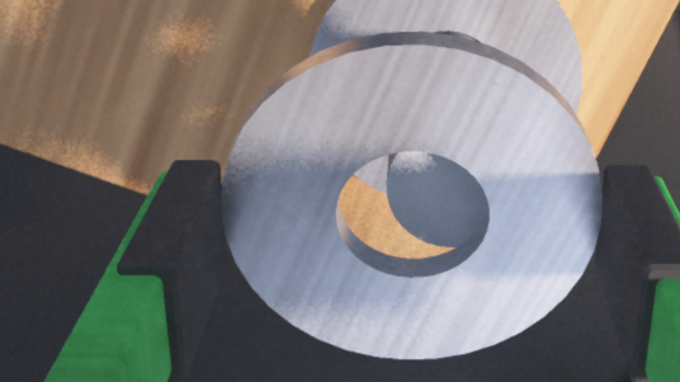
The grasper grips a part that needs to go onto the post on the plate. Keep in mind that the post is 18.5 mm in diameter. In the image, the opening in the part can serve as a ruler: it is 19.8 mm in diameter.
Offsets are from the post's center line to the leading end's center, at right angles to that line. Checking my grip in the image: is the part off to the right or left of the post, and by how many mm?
Left, 5.5 mm
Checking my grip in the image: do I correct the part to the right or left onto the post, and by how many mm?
Right, 5.5 mm
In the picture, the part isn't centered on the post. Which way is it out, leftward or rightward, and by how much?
Leftward, 5.5 mm
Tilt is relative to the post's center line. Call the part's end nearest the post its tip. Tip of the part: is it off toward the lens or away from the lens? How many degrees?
Toward the lens, 7°
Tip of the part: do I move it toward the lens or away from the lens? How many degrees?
Away from the lens, 7°
